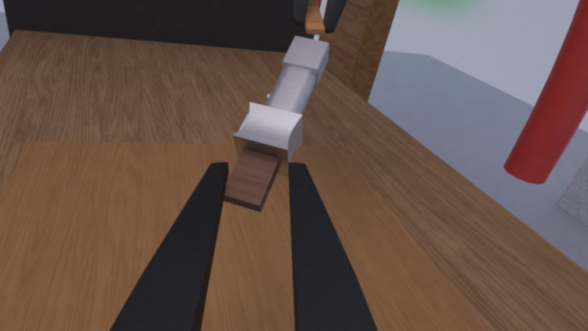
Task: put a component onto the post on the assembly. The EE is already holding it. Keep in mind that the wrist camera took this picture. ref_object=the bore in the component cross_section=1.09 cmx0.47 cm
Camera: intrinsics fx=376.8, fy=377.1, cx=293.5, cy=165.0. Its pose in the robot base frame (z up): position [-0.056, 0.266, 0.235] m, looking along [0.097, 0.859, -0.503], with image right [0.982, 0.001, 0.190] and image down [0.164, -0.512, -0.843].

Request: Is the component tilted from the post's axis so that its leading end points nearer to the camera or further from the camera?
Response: Nearer
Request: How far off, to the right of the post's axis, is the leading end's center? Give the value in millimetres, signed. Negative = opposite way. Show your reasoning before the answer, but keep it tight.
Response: Leading end at (311, 48), post at (315, 31)
Gap along the axis ≈ 18.4 mm
Pushed straight on, it lands at (309, 35)
Its miss has a component of 7.0 px to the left
Scale that way ≈ 1.8 px/mm
Offset = 7.0 / 1.8 = 3.9 mm
=> -3.9
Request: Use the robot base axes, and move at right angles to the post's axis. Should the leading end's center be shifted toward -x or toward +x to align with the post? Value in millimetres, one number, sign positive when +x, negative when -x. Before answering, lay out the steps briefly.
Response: Move to the right ≈ 3.9 mm, along [0.92, 0.00, 0.40]
Move further from the camera ≈ -1.4 mm, along [0.40, 0.16, -0.90]
x: 3.9 × 0.92 + -1.4 × 0.4 = 3.0 mm
=> +3.0
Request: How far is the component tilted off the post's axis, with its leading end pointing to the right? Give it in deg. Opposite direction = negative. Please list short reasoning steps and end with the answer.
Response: Leading end at (311, 48)
50 mm back along its center line: (279, 118)
If it were straight, that would be at (319, 95)
The difference has a component of 45.7 px to the left
At about 2.27 px/mm, that's 45.7 / 2.27 = 20.1 mm
Its back end leans asin(20.1 / 50) = 24° that way, so its leading end points to the right
=> +24
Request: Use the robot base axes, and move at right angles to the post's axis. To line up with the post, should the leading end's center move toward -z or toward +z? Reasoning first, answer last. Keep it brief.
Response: Move to the right ≈ 3.9 mm, along [0.92, 0.00, 0.40]
Move further from the camera ≈ -1.4 mm, along [0.40, 0.16, -0.90]
z: 3.9 × 0.4 + -1.4 × -0.9 = 2.8 mm
=> +z
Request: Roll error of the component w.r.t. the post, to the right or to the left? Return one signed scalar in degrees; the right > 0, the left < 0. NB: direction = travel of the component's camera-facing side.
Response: -2
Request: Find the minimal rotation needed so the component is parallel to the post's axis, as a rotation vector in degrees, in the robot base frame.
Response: [-21, -4, 17]
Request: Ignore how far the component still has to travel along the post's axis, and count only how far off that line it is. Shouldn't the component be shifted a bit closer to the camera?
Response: Yes
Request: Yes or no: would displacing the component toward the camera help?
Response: Yes
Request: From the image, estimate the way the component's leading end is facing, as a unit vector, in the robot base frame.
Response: [0.23, 0.85, 0.48]
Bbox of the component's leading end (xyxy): [294, 35, 329, 61]
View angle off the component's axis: 42°
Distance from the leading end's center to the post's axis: 4.1 mm
